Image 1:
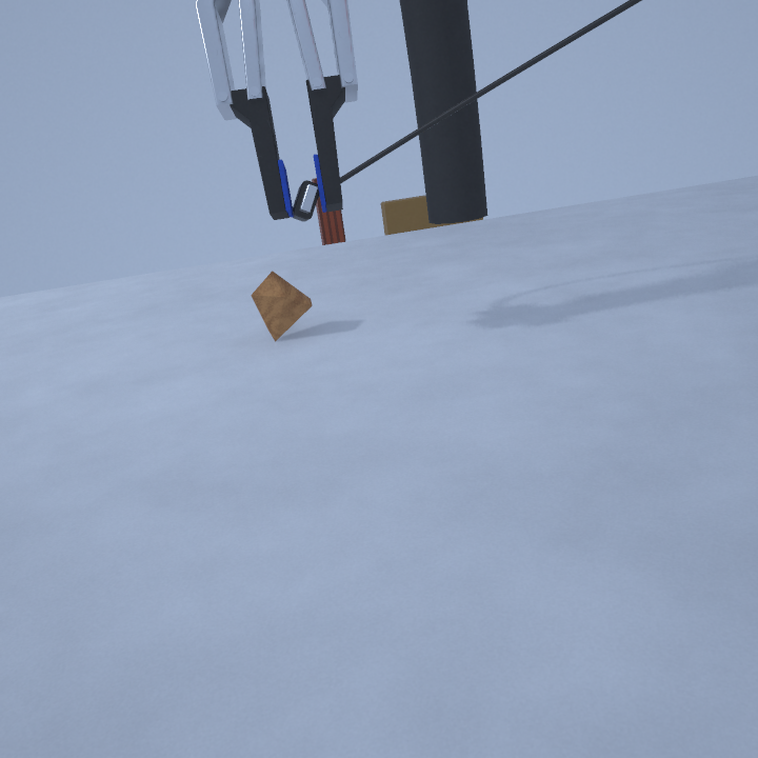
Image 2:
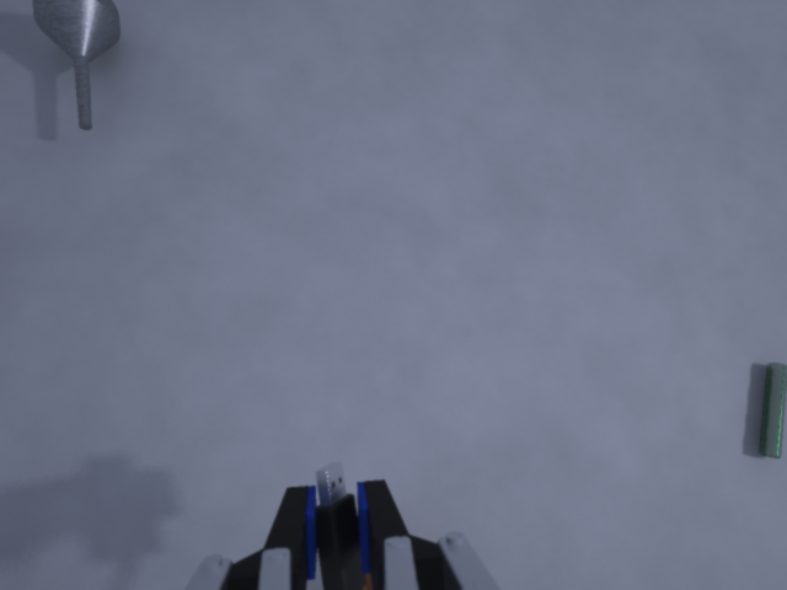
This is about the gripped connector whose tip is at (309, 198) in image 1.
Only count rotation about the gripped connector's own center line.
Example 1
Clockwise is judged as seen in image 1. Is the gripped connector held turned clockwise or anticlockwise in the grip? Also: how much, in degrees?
28° clockwise
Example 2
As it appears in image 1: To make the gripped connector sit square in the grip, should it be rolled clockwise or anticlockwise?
Anticlockwise
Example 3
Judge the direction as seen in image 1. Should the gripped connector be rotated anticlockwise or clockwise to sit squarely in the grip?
Anticlockwise
